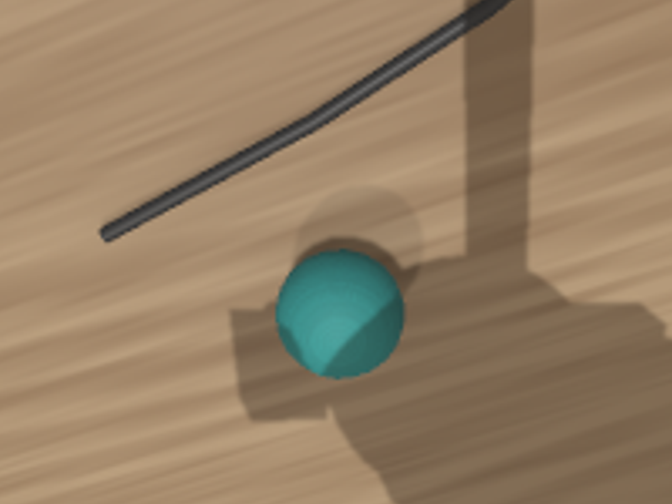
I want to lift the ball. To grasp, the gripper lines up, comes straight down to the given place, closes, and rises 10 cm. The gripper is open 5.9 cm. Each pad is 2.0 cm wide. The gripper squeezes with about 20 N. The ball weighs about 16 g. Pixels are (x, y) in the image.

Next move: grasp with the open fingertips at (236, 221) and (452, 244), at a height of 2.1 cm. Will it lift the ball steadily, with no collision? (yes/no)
no
